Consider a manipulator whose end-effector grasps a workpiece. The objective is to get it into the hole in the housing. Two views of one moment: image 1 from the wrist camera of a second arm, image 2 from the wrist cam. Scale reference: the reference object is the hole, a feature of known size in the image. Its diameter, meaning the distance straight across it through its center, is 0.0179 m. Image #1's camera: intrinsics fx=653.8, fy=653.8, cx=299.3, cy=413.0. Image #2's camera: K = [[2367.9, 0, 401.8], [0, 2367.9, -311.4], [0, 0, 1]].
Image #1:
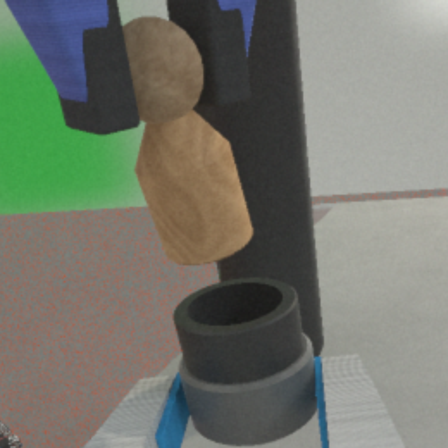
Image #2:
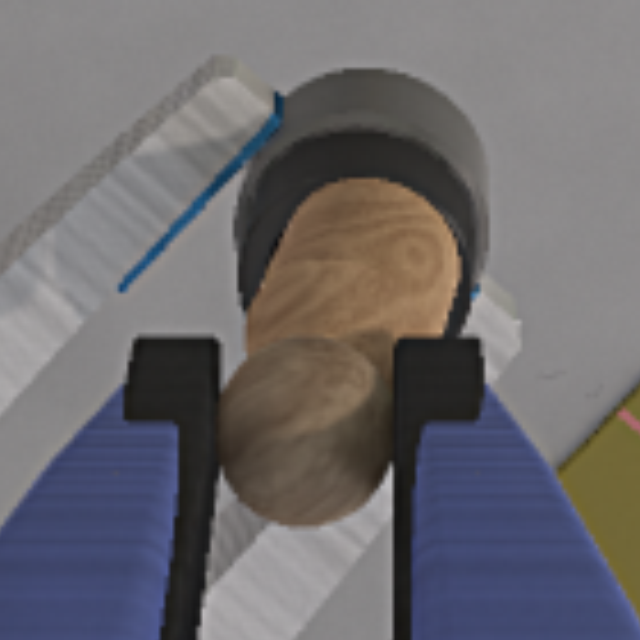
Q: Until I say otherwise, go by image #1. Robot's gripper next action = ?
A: Tilt the workpiece's rear end 5.4° right and 5.7° away from the camera, pivoting on its leading end. Shift the workpiece 0.2 cm right and 0.7 cm toward the camera. Then push it straight in.
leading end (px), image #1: (209, 243)
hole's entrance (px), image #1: (234, 303)
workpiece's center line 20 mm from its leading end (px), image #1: (174, 133)
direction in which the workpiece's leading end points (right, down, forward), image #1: [0.20, 0.73, 0.65]
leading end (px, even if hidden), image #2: (371, 257)
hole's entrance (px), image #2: (355, 283)
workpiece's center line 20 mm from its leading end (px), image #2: (328, 369)
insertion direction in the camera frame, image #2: [0.04, -0.22, 0.97]
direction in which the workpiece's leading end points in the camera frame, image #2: [0.17, -0.25, 0.95]
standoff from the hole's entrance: 0.9 cm
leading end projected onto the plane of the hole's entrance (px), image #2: (376, 213)
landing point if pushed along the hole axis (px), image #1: (219, 290)
